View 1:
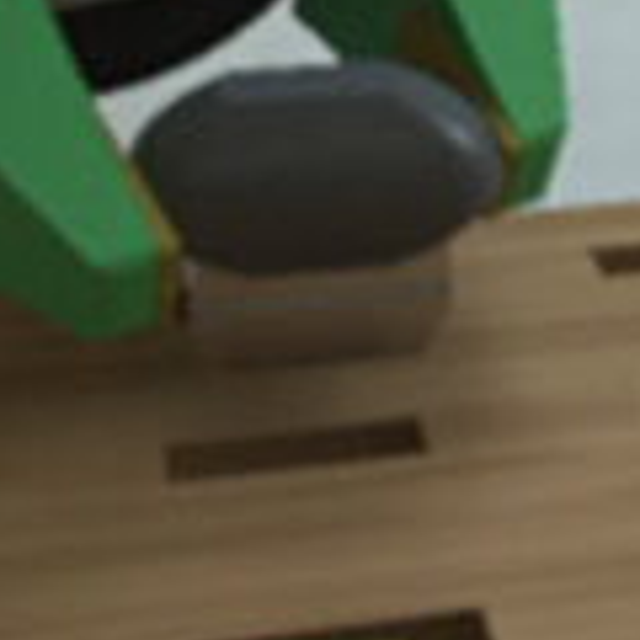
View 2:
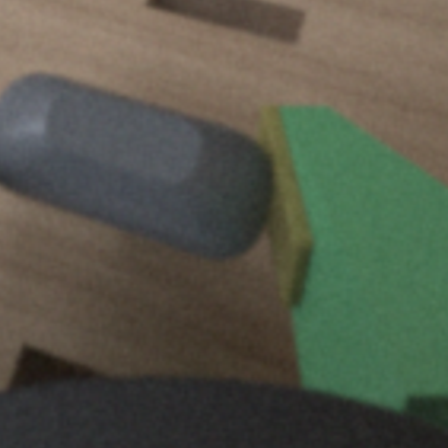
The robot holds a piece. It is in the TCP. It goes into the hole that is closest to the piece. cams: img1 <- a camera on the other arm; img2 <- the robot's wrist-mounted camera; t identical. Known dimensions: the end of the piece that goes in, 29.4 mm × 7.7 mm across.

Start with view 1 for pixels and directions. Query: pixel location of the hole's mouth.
(296, 449)

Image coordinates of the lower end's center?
(322, 352)

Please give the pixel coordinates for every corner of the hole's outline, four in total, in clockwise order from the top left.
(162, 444), (418, 416), (430, 454), (167, 484)

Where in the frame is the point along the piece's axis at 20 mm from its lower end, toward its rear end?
(315, 199)

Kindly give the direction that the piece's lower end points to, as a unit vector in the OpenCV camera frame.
[-0.03, 0.82, 0.57]

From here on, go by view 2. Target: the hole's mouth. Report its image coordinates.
(170, 184)

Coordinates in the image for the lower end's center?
(128, 212)

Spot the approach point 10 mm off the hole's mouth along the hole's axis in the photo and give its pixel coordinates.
(172, 164)

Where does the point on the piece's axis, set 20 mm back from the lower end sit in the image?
(125, 171)

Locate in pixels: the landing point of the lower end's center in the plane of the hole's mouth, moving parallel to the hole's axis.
(129, 224)

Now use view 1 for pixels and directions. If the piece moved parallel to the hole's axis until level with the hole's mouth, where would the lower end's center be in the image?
(325, 403)

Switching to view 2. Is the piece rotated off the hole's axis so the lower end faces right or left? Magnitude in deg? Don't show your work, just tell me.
0°

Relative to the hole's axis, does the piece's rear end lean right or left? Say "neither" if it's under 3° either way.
neither

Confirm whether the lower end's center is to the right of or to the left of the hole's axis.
Left

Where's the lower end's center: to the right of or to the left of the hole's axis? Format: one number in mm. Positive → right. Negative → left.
-7

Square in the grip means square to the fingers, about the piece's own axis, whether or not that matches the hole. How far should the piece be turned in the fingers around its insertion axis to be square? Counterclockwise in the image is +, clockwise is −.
20°

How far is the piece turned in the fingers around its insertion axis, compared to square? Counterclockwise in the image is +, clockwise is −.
-20°

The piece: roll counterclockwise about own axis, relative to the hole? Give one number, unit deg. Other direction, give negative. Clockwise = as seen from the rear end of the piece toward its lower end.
0

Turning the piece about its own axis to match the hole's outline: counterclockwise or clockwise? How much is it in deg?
0°

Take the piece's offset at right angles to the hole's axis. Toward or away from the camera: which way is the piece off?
Toward the camera

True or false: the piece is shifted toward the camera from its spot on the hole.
True

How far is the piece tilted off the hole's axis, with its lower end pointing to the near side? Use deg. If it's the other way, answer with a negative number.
0
